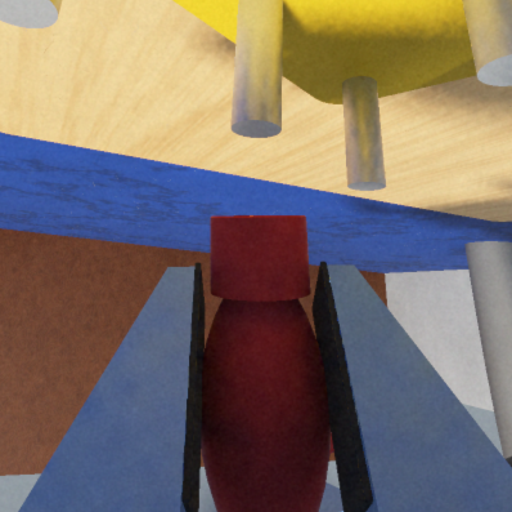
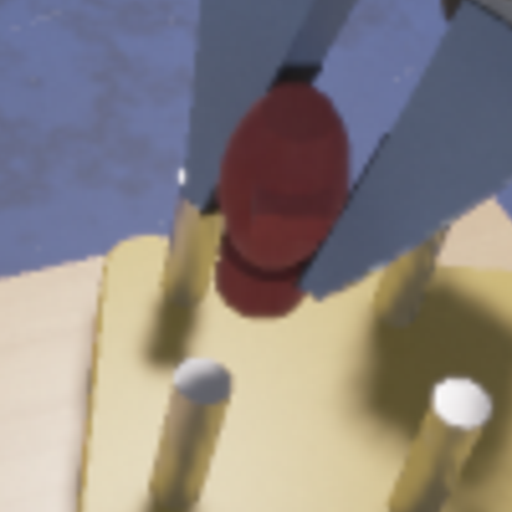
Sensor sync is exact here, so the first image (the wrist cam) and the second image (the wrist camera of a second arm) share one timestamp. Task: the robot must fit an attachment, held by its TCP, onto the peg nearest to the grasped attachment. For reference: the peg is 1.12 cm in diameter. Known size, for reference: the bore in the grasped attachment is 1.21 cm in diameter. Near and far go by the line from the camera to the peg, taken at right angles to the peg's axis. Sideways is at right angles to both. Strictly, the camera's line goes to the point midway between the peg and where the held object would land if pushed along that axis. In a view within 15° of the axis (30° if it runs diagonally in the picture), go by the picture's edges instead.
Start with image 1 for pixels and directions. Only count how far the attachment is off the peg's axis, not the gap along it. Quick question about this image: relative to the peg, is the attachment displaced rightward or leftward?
It's displaced rightward.
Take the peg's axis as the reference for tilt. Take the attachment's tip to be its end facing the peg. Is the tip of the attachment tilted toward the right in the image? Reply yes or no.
no
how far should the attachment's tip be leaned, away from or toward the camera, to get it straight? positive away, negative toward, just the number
+10°
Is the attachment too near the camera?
Yes
